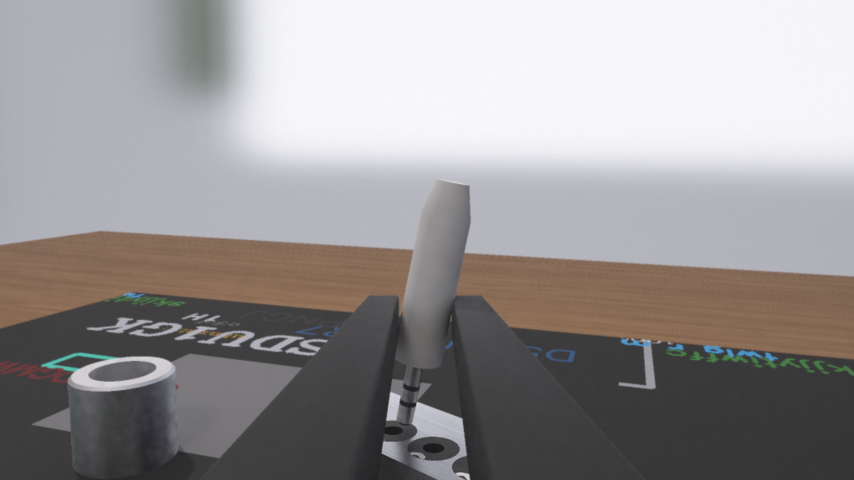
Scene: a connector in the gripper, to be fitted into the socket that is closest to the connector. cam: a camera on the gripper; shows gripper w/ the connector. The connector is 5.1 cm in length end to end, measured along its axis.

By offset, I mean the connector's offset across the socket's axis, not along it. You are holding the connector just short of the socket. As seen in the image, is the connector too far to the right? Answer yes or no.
Yes
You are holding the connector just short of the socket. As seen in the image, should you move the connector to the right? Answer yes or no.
No
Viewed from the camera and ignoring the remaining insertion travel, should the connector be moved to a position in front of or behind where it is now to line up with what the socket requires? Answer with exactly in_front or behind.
in_front
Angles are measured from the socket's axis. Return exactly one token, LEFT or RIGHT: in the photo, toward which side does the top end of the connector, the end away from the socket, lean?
RIGHT
